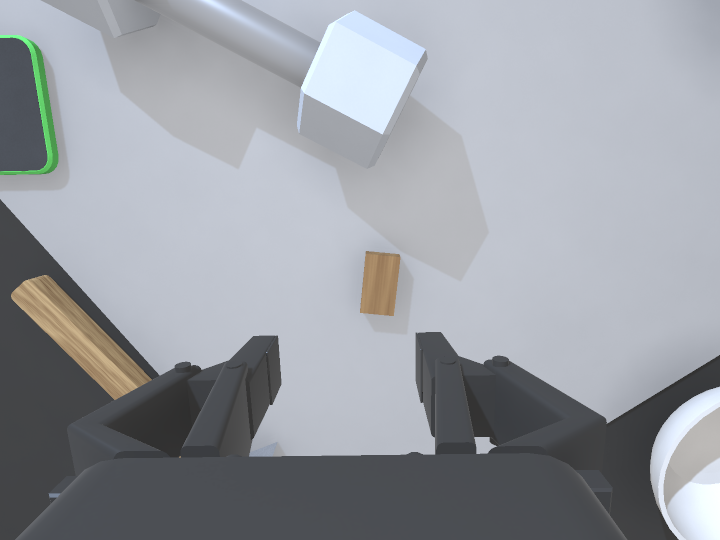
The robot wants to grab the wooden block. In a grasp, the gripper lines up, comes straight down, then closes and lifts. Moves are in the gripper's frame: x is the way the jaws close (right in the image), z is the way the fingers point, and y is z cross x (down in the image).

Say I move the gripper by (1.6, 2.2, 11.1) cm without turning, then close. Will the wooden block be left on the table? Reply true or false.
false

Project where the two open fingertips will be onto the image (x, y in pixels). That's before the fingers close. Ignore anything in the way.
(344, 320) and (423, 318)

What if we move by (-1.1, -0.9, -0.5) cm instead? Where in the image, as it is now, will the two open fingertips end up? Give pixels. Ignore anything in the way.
(244, 341) and (385, 338)

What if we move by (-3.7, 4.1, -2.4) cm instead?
(165, 506) and (313, 505)

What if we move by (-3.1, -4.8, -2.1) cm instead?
(150, 241) and (316, 237)

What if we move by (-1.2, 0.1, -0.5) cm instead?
(244, 368) and (383, 365)
